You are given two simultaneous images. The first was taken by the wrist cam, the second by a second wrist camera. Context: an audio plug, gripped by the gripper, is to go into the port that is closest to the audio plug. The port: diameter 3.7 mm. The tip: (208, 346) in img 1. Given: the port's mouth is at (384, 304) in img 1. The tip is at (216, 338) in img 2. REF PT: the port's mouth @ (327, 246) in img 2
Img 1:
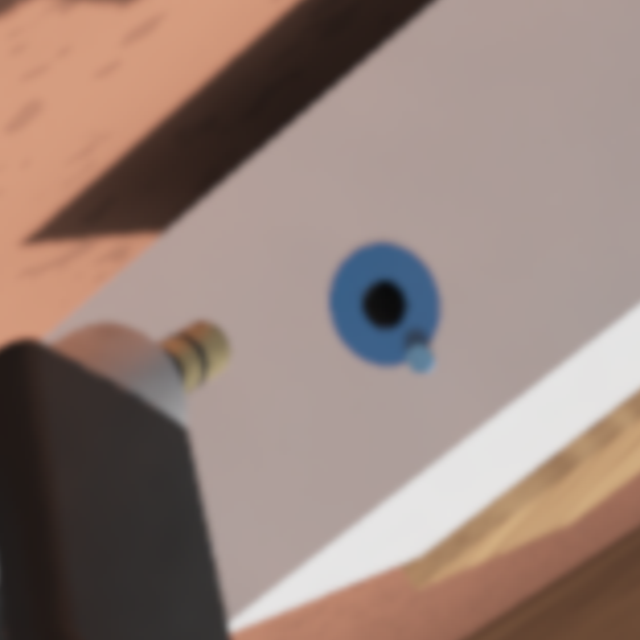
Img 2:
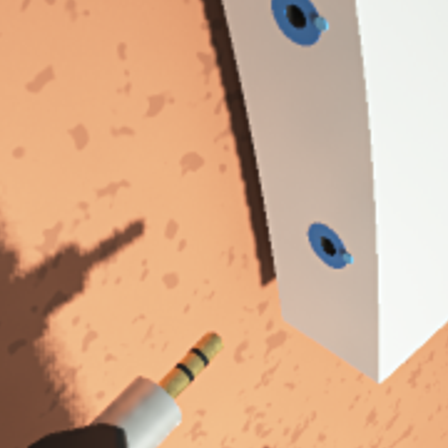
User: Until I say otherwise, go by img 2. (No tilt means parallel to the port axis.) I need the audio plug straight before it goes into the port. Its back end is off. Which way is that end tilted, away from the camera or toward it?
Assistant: Toward the camera.
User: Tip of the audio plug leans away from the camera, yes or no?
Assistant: Yes
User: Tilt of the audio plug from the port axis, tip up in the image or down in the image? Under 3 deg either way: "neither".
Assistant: Up
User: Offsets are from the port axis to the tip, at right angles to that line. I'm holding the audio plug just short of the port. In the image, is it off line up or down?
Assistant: down
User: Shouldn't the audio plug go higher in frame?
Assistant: Yes
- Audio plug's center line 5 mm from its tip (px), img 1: (176, 365)
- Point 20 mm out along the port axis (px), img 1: (259, 325)
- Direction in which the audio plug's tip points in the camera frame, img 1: [0.42, -0.01, 0.91]
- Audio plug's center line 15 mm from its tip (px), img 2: (153, 404)
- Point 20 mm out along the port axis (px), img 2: (242, 311)
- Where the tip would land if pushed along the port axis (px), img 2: (329, 251)
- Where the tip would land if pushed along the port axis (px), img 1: (377, 316)
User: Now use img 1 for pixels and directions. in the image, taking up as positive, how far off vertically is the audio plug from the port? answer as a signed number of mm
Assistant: -0.7 mm
